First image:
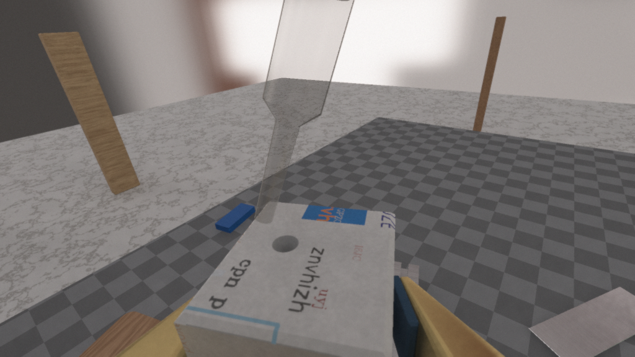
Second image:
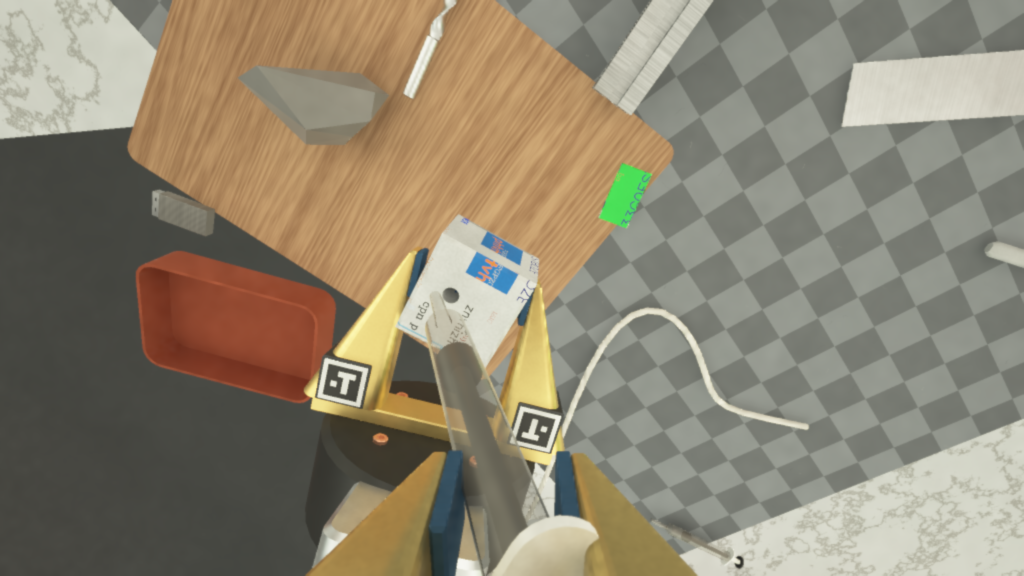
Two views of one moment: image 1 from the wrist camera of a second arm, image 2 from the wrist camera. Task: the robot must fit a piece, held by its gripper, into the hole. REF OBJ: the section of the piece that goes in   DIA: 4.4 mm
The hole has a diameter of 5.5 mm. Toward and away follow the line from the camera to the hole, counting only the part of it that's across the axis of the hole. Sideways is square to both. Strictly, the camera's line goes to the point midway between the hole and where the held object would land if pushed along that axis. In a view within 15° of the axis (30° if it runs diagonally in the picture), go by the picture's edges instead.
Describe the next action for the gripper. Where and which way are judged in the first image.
Tilt the piece's rear end 19.9° to the left, pivoting on its tip. Move the piece 3.6 mm to the right and 1.8 mm toward the viewer. Then slide it straight in.
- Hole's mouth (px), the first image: (285,243)
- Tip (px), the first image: (263,218)
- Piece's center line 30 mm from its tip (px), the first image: (303,62)
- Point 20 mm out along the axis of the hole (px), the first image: (274,151)
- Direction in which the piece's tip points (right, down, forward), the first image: [-0.29, 0.90, 0.33]
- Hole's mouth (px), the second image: (450,295)
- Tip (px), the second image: (435,296)
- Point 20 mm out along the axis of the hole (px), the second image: (436,323)
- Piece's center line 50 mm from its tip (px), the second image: (463,382)
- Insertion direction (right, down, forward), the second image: [0.07, -0.38, 0.92]
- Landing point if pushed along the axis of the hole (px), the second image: (439,289)
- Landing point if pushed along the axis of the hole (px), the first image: (267,241)
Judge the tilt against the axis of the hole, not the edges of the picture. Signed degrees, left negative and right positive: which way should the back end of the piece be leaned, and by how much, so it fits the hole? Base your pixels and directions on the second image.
-16.7°
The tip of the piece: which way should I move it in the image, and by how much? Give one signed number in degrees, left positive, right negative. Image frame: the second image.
-16.7°
